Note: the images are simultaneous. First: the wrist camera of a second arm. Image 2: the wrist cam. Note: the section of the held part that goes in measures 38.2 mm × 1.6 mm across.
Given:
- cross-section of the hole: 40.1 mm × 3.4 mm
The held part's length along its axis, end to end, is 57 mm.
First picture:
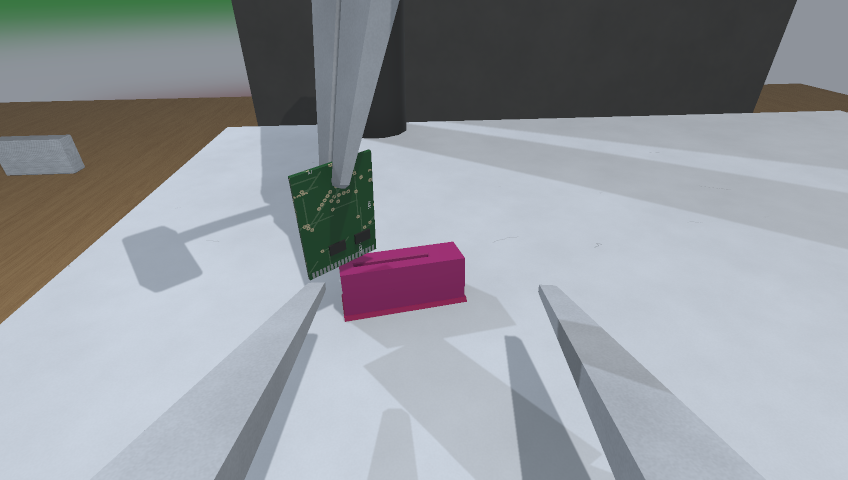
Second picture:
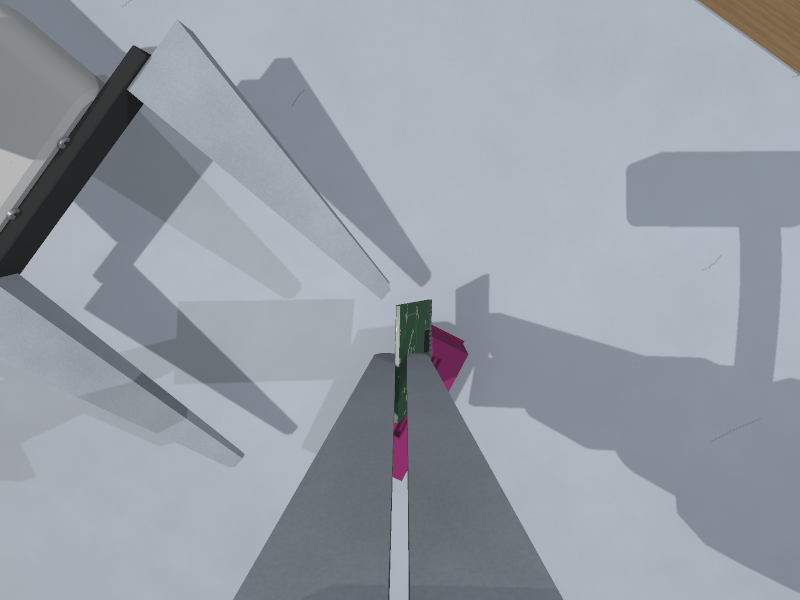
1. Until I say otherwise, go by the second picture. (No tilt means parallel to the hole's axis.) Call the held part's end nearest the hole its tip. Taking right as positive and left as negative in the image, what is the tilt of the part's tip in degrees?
12°
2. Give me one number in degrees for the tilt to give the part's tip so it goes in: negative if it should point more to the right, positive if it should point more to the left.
+12°
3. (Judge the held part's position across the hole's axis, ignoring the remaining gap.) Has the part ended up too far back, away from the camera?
No
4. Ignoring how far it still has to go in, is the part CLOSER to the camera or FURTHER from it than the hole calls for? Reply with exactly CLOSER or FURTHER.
CLOSER
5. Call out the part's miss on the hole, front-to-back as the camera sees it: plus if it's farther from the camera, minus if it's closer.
-24 mm
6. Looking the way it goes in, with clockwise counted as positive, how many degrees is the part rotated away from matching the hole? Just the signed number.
-26
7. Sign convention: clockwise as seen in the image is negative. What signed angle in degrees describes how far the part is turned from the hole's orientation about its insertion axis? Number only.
26
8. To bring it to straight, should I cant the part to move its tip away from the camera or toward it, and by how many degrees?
Tip toward the camera, 8°
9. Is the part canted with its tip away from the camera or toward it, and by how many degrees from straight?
Tip away from the camera, 8°
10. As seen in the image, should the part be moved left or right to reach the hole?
Left
